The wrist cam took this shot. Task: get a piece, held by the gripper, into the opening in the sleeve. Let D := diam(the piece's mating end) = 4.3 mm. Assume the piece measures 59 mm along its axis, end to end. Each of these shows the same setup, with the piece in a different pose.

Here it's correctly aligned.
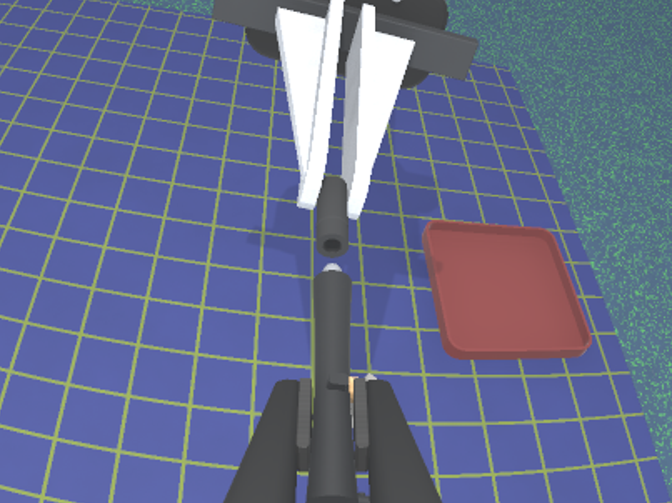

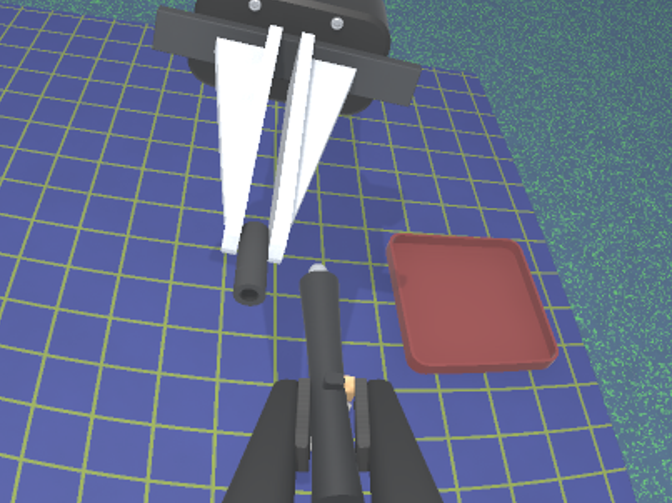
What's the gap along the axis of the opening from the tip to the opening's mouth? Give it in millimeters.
0 mm

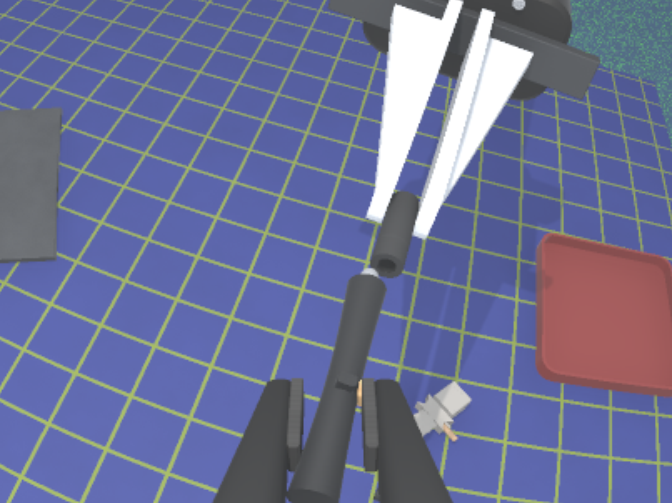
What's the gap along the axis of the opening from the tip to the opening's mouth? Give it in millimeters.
2 mm

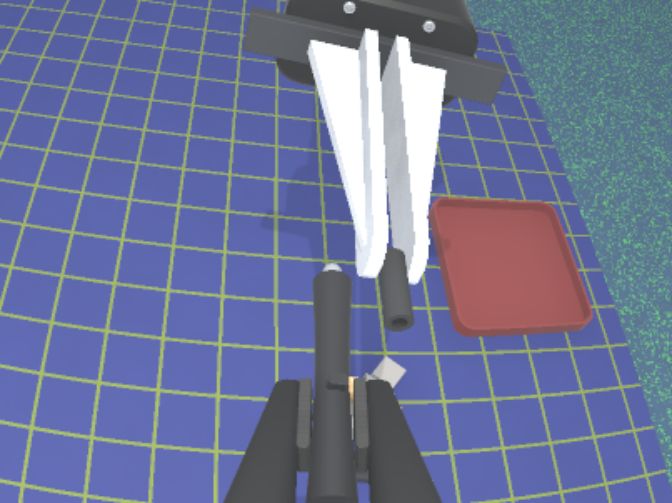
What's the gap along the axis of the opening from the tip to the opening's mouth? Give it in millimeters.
1 mm

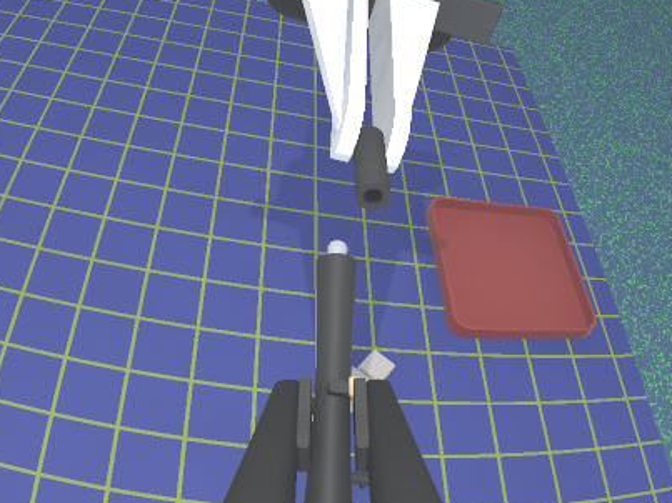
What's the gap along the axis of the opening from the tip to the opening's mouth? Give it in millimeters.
9 mm
